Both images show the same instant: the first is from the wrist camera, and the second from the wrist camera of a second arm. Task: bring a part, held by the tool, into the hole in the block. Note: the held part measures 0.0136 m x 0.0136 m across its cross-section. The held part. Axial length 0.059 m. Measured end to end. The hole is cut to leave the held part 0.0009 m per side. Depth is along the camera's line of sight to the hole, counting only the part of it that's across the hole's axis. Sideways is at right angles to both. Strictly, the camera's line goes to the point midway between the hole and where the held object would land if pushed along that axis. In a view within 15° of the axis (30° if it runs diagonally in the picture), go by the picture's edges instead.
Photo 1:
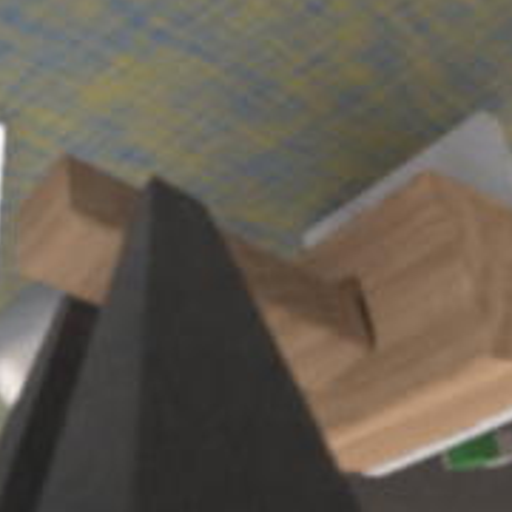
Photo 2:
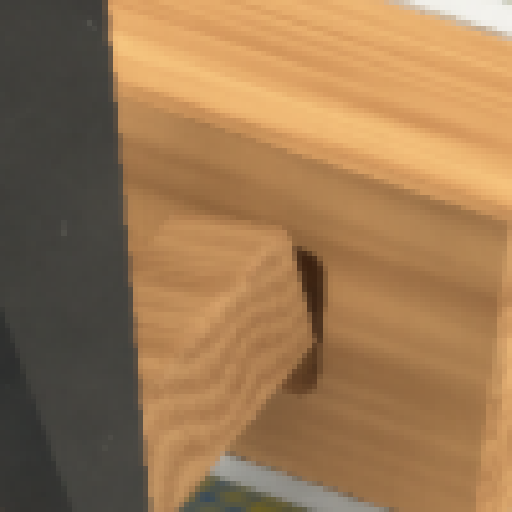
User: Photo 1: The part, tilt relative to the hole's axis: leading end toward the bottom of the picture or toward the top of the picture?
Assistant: down

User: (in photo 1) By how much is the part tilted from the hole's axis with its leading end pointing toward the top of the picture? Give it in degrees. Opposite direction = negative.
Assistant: -10

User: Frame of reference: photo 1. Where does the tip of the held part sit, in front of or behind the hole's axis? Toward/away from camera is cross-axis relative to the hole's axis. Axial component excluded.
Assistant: in front

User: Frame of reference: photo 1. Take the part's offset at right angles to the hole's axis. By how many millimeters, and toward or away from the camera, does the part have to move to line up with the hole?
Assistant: 2.0 mm away from the camera.

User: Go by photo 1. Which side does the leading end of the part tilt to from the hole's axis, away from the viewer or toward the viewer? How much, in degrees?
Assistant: toward, 5 degrees

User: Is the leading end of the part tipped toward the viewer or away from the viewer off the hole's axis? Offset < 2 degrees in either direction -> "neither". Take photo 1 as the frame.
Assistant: toward

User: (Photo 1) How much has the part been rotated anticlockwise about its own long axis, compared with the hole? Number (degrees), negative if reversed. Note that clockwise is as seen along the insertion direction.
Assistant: 12

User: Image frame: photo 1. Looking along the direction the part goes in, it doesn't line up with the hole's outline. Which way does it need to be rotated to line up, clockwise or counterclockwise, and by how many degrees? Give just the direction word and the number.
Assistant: clockwise 12
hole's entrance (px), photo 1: (335, 327)
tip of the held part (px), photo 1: (334, 342)
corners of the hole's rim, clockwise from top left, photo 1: (295, 306), (356, 269), (379, 349), (313, 384)
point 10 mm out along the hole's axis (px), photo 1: (297, 319)
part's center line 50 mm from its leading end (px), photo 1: (93, 235)
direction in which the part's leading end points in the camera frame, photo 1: [0.80, 0.38, 0.47]
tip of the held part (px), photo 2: (242, 280)
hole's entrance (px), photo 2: (251, 307)
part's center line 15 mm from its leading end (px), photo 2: (165, 370)
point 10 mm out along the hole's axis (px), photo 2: (202, 348)
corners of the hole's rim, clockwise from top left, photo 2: (184, 208), (327, 256), (316, 402), (177, 355)
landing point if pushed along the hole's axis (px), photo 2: (250, 274)
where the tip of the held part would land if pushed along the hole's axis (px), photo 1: (341, 343)

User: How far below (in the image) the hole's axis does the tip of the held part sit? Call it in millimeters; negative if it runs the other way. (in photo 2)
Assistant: -2.4
